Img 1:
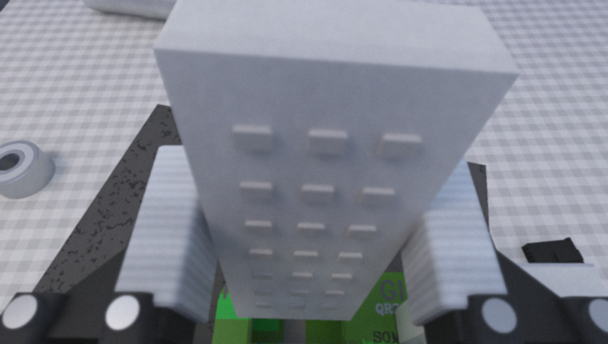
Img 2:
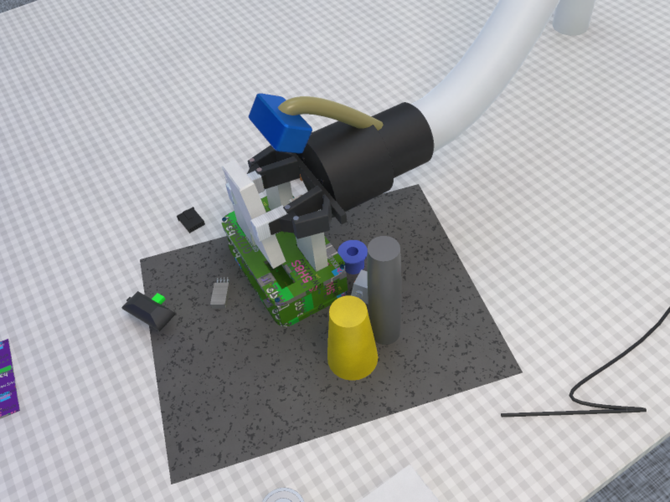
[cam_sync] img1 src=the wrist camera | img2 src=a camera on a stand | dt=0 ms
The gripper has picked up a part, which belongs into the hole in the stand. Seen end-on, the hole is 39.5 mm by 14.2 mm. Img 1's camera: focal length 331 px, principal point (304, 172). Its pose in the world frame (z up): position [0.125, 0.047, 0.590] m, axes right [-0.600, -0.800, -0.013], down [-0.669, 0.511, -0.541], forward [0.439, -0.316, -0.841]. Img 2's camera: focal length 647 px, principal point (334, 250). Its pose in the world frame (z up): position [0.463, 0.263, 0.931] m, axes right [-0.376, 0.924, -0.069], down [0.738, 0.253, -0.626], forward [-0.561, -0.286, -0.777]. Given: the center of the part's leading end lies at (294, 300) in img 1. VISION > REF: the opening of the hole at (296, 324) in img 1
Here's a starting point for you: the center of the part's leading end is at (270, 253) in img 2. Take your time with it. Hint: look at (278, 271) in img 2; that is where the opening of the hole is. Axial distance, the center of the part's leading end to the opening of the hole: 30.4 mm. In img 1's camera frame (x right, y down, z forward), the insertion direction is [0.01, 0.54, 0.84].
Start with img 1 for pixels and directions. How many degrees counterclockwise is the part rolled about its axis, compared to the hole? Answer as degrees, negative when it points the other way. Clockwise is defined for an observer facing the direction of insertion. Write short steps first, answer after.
Across its lower end, its midline runs from (243, 298) to (344, 301)
Matched to the hole, that would run from (243, 298) to (344, 301)
So it's rolled about 0°
Answer: 0
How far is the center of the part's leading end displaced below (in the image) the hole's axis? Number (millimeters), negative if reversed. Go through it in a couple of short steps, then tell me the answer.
Lower end at (294, 300), hole at (296, 324)
Gap along the axis ≈ 30.4 mm
Pushed straight in, it lands at (297, 315)
Its miss has a component of 9.4 px up in the image
Scale that way ≈ 2.52 px/mm
Offset = 9.4 / 2.52 = 3.7 mm
Answer: -3.7
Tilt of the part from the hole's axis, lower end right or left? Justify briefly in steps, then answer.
Lower end at (294, 300)
50 mm back along its center line: (305, 234)
If it were straight, that would be at (286, 253)
The difference has a component of 18.5 px right
At about 4.29 px/mm, that's 18.5 / 4.29 = 4.3 mm
Its tail end leans asin(4.3 / 50) = 5° that way, so its lower end points left
Answer: left
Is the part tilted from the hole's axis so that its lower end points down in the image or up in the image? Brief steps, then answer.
Lower end at (294, 300)
50 mm back along its center line: (305, 234)
If it were straight, that would be at (286, 253)
The difference has a component of 19.7 px up in the image
At about 4.11 px/mm, that's 19.7 / 4.11 = 4.8 mm
Its tail end leans asin(4.8 / 50) = 6° that way, so its lower end points down in the image
Answer: down
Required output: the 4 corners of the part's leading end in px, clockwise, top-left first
(245, 283), (343, 286), (345, 317), (241, 314)
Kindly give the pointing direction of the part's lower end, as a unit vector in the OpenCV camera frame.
[-0.07, 0.62, 0.78]
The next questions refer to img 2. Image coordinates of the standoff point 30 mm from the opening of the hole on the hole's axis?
(274, 251)
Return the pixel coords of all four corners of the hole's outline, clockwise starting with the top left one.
(263, 261), (276, 254), (294, 281), (281, 288)
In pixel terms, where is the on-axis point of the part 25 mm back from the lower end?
(263, 235)
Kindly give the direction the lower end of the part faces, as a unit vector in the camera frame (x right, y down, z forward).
[0.20, 0.63, 0.75]
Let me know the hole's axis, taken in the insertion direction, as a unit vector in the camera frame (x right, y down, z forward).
[0.07, 0.63, 0.78]
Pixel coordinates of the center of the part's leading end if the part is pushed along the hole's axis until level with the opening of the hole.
(275, 272)
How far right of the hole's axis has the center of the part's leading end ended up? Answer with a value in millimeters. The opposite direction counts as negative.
-3.6
